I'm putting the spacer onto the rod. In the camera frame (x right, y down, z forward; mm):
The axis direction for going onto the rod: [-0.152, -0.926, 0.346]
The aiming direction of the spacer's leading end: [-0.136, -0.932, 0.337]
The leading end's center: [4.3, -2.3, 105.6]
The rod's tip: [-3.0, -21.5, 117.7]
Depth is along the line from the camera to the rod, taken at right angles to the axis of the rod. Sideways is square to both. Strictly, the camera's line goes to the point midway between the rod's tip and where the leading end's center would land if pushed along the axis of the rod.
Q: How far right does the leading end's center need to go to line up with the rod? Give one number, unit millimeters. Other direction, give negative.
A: -4
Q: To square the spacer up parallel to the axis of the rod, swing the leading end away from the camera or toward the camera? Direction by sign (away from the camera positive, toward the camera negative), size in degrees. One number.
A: 1
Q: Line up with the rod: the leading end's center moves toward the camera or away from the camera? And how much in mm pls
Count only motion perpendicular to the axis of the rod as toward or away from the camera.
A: 4 mm away
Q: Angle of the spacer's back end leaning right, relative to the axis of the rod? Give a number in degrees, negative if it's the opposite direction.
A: -1
